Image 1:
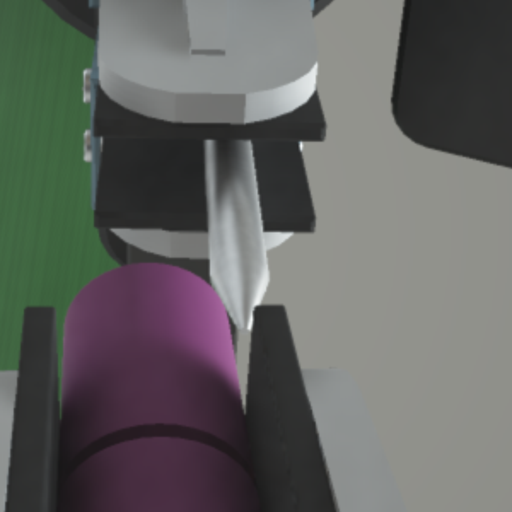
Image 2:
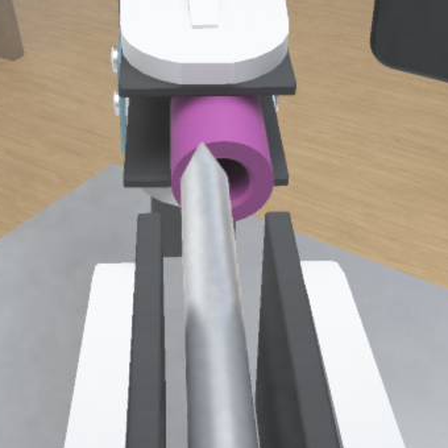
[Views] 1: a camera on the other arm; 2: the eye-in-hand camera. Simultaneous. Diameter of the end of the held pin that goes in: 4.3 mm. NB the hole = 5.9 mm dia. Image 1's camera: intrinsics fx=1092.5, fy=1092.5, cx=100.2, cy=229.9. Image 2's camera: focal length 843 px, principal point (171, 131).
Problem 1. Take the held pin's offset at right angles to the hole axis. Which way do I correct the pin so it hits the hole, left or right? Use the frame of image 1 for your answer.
left
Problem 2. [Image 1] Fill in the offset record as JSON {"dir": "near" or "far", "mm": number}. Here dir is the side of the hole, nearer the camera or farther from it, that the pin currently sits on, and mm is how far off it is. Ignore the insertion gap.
{"dir": "far", "mm": 3.3}
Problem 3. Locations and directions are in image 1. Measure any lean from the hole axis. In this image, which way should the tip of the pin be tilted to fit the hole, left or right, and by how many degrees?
Right, 3 degrees
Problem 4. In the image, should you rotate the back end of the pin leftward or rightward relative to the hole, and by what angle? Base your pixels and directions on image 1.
Leftward, 3°
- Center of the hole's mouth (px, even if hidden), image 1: (146, 331)
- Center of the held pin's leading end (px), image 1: (244, 331)
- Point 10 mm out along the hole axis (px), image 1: (140, 248)
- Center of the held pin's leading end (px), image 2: (201, 145)
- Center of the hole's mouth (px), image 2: (222, 183)
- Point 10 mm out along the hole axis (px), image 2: (228, 247)
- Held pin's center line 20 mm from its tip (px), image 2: (211, 281)
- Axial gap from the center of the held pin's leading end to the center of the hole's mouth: 0.30 cm
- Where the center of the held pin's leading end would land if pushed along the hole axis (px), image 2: (200, 128)
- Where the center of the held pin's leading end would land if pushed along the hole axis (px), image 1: (249, 358)
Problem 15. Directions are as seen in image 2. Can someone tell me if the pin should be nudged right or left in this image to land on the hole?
It should be nudged right.
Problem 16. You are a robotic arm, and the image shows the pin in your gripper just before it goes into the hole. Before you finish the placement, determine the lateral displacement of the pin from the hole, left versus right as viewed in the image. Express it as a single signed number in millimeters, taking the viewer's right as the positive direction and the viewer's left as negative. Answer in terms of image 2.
-1.8 mm
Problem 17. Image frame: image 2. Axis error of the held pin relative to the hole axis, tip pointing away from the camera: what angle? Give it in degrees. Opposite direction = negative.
3
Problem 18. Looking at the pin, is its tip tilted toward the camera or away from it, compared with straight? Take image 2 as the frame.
away
